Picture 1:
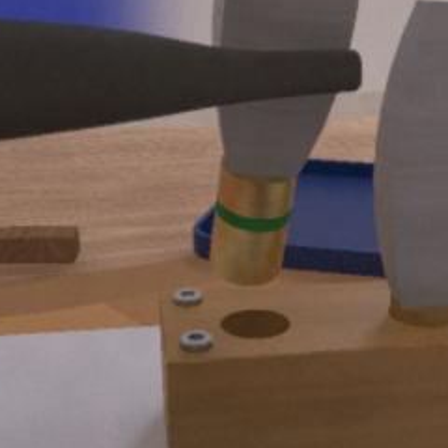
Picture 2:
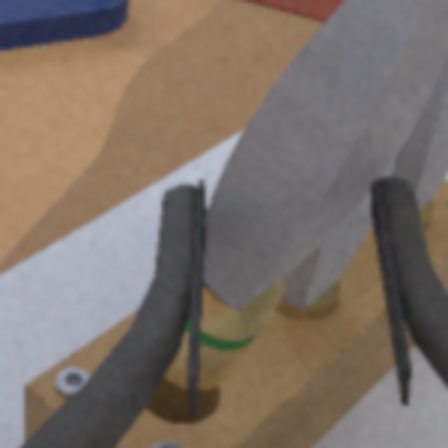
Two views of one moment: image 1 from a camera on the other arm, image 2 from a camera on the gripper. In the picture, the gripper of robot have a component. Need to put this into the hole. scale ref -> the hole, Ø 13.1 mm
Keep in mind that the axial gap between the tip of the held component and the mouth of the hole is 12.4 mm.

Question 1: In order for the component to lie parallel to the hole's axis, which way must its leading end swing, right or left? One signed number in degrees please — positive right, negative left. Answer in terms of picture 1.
7
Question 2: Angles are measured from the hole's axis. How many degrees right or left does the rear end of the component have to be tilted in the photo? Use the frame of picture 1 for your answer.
7° left.
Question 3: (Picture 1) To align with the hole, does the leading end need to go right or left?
Right
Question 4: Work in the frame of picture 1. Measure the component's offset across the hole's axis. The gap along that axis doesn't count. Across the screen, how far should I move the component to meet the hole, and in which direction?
2 mm to the right
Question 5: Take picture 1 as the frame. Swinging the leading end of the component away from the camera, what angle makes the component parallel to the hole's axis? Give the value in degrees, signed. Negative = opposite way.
-14
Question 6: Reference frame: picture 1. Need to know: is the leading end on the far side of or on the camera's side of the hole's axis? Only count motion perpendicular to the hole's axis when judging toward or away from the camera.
Camera's side
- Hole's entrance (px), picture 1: (255, 323)
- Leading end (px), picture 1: (245, 265)
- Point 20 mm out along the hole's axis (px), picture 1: (255, 220)
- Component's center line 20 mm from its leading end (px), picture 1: (259, 165)
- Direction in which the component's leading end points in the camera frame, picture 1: [-0.15, 0.80, 0.57]
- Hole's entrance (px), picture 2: (180, 392)
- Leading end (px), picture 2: (189, 356)
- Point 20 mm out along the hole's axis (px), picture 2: (193, 306)
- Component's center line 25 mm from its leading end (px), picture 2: (254, 254)
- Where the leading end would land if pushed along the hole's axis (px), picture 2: (181, 407)
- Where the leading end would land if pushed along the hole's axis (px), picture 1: (245, 329)
